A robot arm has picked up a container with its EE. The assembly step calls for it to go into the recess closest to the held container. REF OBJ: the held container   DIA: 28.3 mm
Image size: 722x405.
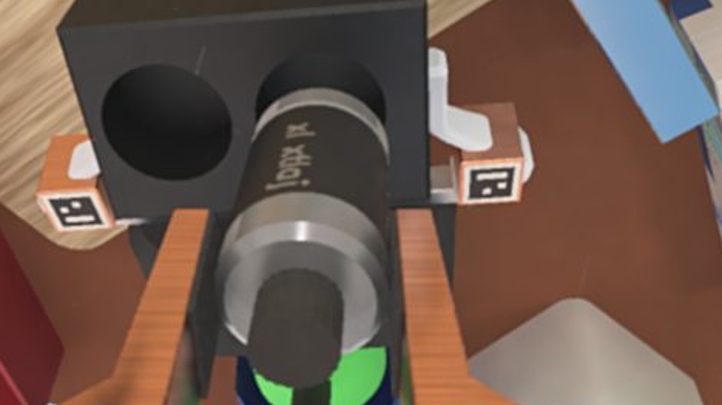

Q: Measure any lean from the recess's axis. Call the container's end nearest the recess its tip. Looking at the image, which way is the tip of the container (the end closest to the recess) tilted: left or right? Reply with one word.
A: right
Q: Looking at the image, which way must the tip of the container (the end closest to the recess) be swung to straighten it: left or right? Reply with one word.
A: left
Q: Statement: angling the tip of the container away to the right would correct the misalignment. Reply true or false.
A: false
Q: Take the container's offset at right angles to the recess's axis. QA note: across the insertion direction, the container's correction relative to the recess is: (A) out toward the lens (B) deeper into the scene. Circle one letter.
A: B
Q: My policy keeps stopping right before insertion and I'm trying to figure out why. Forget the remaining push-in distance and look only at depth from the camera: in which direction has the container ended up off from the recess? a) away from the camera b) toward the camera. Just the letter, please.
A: b
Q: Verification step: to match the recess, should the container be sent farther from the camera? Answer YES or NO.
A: YES
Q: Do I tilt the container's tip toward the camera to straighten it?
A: Yes.
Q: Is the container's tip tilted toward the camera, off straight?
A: No.
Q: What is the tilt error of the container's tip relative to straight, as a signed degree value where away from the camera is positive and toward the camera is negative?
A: +3°
